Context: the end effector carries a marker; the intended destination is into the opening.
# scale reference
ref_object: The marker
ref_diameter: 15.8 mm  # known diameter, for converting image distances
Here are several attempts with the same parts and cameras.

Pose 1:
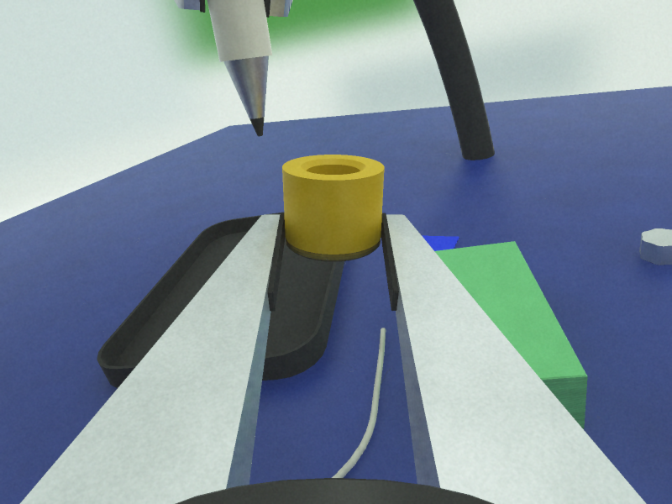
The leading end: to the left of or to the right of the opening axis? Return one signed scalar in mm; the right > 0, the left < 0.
-22.5
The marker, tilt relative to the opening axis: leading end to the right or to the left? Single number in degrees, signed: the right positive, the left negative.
7
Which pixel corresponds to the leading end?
(260, 135)
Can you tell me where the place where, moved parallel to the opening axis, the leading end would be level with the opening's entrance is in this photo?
(261, 158)

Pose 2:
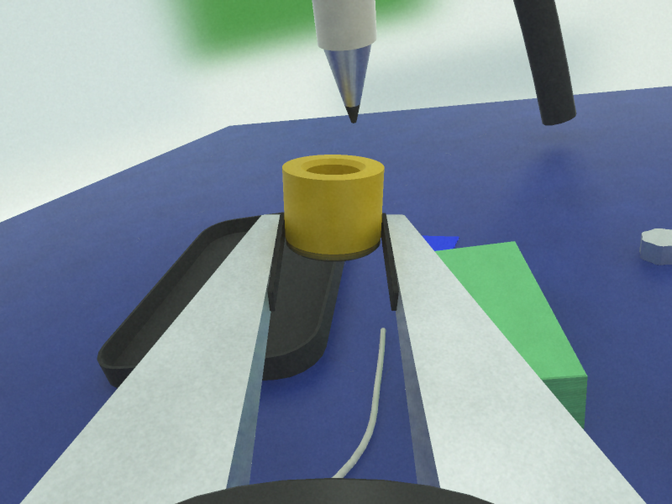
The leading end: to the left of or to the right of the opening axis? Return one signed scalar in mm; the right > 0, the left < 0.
6.0
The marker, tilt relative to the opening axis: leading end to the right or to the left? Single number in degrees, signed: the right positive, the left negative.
6
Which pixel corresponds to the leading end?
(353, 122)
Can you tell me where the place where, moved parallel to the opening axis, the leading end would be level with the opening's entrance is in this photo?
(352, 165)

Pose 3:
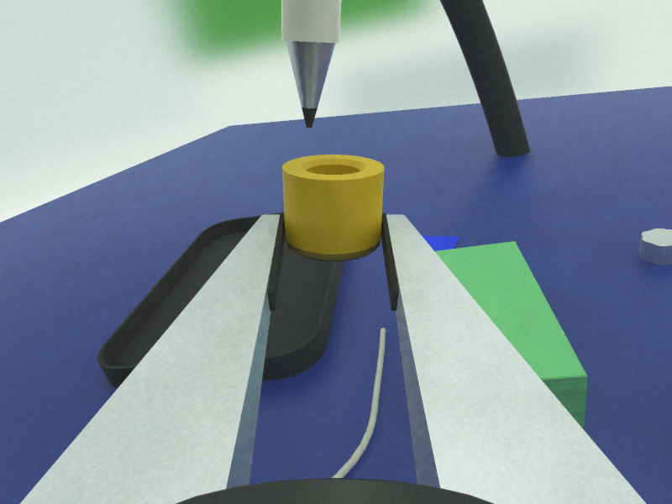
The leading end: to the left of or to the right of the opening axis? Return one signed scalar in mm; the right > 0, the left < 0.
-7.2
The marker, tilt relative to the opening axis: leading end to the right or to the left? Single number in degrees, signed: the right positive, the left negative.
-2
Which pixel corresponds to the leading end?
(309, 127)
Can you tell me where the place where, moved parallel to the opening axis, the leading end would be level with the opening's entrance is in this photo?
(309, 167)

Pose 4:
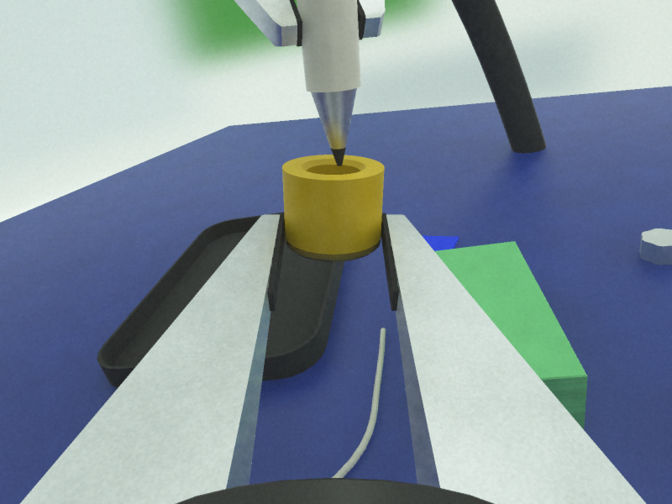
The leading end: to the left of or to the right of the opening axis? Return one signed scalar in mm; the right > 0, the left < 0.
2.0
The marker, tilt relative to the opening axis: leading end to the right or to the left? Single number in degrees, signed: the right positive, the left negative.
5
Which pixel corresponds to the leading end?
(339, 165)
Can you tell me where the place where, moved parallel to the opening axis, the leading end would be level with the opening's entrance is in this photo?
(339, 166)

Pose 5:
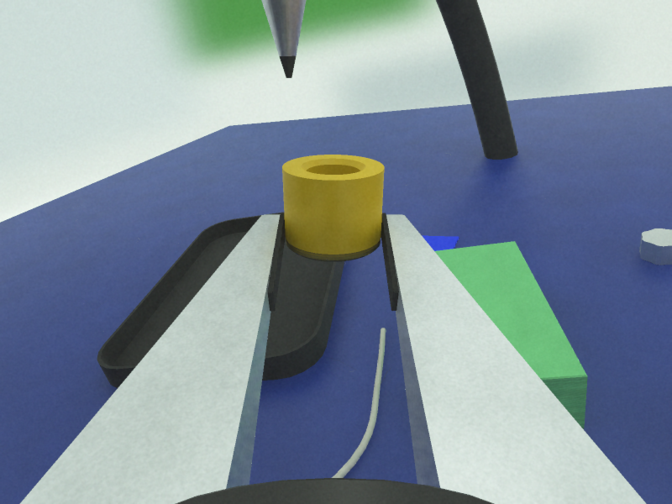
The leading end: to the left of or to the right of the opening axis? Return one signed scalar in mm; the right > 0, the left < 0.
-12.6
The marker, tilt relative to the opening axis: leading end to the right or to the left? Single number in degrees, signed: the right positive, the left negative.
2
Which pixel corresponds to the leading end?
(289, 78)
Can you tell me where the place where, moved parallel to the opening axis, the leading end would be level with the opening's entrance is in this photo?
(292, 167)

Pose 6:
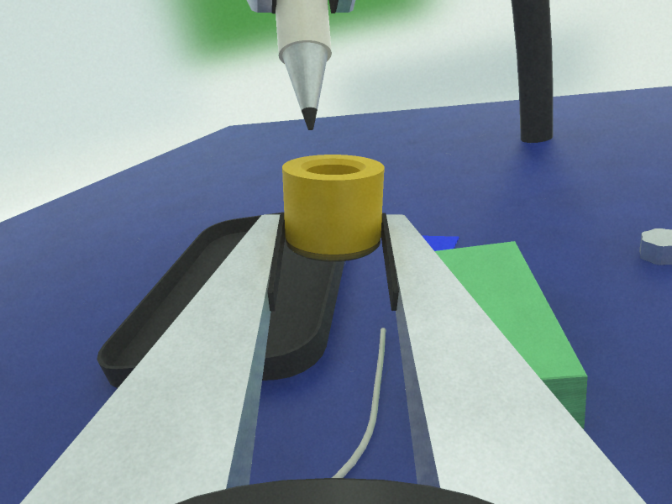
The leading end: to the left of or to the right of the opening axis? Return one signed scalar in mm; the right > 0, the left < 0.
-6.7
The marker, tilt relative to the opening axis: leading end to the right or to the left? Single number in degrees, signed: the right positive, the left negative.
4
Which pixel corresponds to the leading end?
(310, 129)
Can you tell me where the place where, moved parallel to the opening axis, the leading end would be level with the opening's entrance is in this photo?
(311, 168)

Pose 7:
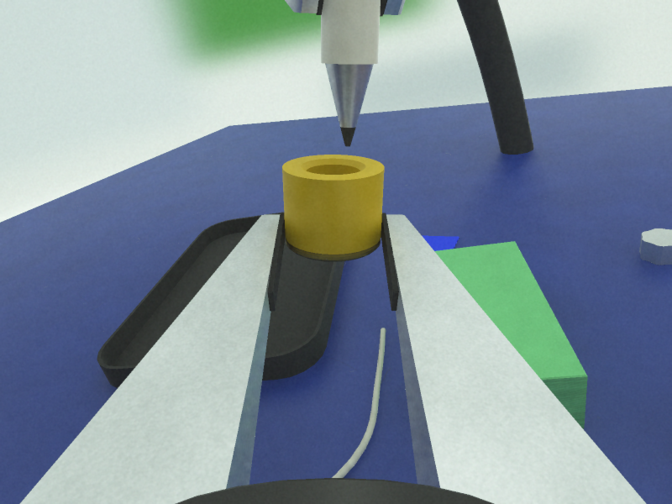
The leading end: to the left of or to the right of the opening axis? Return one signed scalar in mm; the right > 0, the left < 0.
4.3
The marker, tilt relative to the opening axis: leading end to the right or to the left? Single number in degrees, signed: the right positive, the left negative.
0
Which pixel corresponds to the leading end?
(347, 146)
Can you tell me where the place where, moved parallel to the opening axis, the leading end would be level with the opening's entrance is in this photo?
(347, 167)

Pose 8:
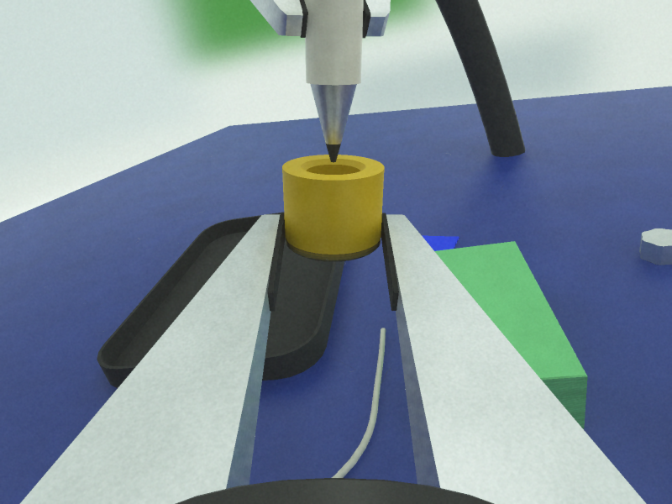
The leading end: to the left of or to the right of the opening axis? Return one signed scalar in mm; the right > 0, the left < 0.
0.0
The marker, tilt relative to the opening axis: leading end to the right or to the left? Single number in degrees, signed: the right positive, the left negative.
0
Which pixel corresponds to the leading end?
(333, 161)
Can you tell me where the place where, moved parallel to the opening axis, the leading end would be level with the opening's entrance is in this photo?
(333, 166)
